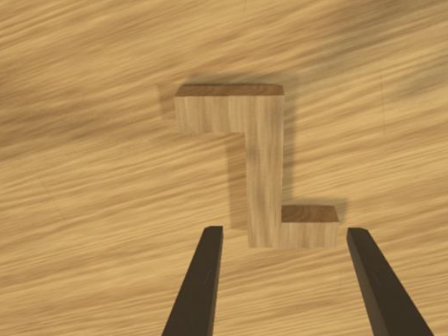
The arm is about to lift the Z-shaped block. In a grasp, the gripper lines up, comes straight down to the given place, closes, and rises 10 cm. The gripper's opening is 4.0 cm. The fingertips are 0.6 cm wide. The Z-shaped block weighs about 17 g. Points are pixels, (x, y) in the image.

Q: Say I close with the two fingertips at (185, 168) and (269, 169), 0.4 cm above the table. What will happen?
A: A finger hits the Z-shaped block on the way in.
